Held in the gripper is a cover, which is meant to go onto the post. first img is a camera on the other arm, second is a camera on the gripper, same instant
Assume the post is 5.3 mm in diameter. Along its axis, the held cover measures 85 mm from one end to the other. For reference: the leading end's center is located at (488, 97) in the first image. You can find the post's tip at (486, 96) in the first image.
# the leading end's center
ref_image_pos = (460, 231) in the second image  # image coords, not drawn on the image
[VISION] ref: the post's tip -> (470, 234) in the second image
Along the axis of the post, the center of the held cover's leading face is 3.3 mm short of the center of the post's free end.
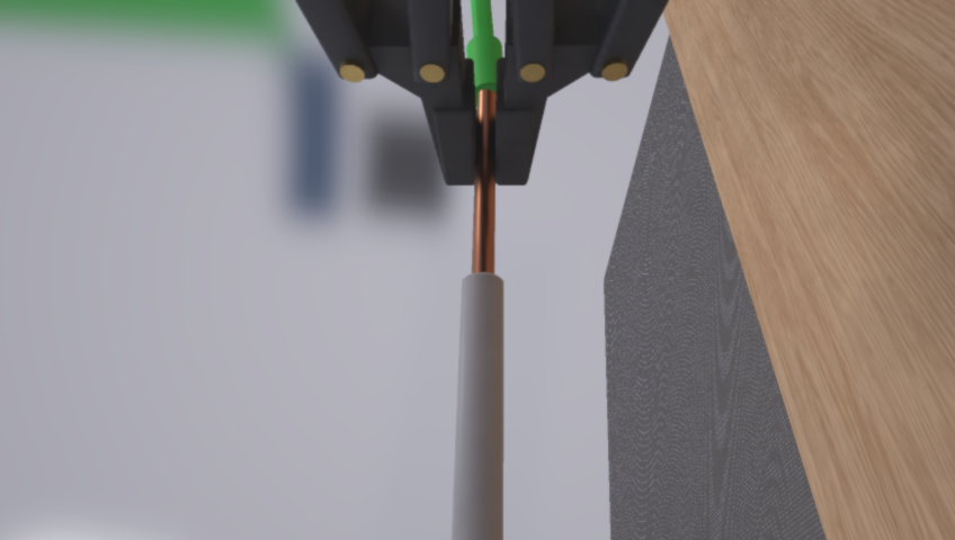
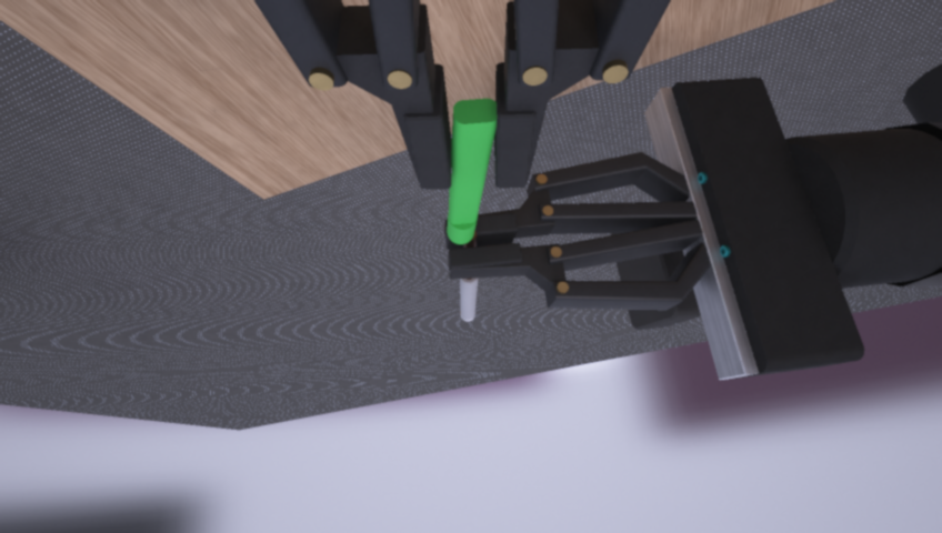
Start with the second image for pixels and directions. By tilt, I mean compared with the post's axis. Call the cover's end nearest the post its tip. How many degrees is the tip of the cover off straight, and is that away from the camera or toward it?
4°, away from the camera
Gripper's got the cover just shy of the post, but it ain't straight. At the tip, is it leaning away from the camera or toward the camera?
Away
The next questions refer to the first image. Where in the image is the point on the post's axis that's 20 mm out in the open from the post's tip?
(488, 43)
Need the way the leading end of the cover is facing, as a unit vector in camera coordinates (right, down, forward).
[0.06, 0.92, -0.38]
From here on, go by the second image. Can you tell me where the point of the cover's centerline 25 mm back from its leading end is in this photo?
(463, 208)
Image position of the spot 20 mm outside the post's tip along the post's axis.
(470, 213)
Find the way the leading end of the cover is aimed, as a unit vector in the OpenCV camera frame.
[-0.06, 0.24, 0.97]
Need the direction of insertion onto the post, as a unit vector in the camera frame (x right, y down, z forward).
[-0.01, 0.32, 0.95]
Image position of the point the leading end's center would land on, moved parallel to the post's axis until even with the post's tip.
(460, 234)
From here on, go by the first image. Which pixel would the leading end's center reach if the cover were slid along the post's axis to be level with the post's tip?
(488, 106)
